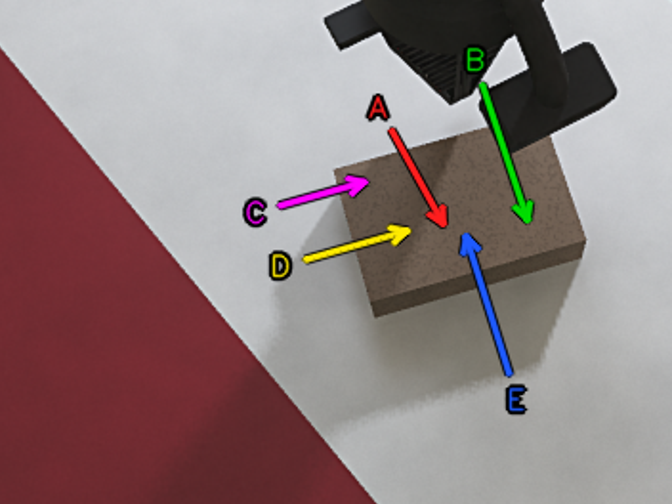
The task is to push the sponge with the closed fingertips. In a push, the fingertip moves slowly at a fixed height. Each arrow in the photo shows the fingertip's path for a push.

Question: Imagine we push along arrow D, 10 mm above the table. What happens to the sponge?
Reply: It slides along with almost no turn.
